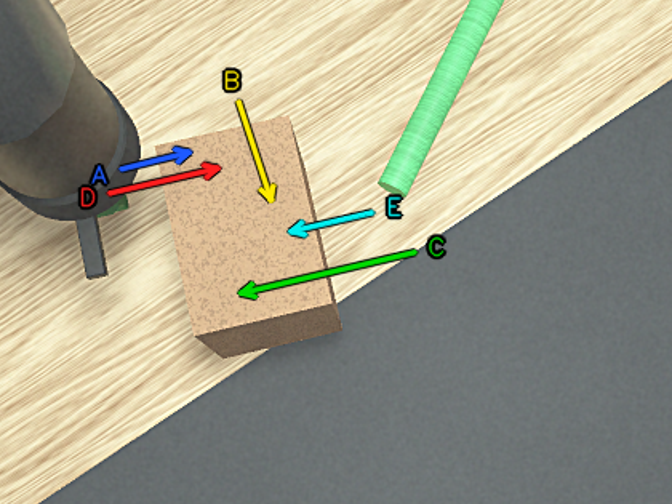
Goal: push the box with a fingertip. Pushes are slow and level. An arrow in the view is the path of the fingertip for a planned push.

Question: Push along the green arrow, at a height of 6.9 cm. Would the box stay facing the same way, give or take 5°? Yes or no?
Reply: No
